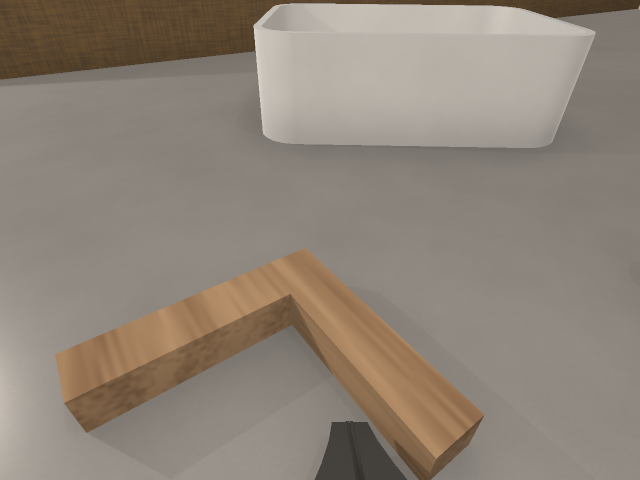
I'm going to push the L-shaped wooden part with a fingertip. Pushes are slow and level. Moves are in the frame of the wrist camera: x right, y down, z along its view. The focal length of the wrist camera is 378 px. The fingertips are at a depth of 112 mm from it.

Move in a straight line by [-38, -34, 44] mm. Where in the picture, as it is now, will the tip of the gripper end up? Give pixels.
[249, 300]

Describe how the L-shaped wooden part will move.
It slides along with almost no turn.

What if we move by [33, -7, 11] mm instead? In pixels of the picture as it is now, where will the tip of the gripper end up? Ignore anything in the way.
[446, 396]
